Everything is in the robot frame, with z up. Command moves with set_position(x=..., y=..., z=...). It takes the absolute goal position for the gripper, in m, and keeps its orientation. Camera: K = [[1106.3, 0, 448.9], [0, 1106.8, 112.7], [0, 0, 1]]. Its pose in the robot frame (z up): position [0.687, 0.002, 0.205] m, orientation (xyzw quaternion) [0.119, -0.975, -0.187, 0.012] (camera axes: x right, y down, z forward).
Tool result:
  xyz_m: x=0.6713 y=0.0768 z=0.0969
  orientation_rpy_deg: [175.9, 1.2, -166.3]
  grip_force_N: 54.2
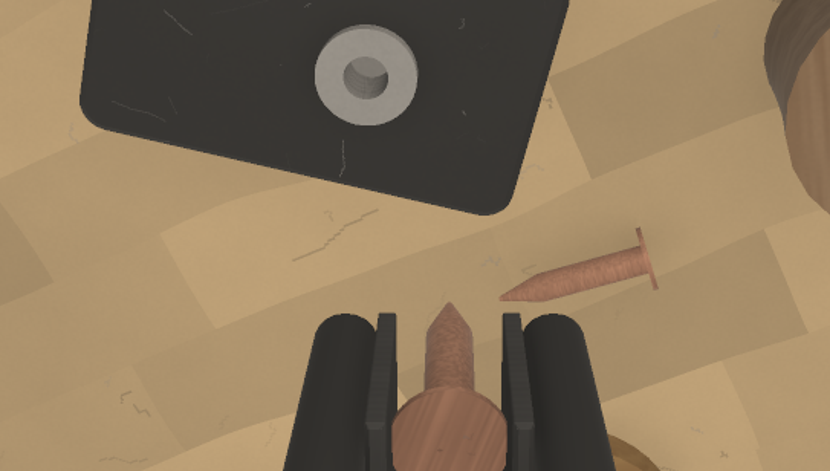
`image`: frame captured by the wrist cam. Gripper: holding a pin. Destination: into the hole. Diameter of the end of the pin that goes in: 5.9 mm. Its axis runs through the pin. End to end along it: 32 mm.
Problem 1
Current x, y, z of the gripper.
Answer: x=0.6713 y=0.0768 z=0.0969
